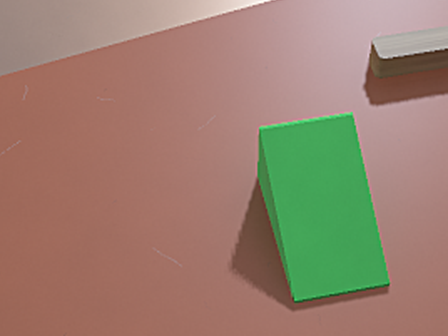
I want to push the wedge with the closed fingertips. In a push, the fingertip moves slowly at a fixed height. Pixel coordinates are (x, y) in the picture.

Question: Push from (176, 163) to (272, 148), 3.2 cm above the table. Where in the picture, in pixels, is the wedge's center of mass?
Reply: (316, 195)

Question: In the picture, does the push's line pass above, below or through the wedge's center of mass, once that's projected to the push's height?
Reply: Above it

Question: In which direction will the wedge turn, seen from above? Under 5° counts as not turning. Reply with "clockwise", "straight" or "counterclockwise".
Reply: clockwise
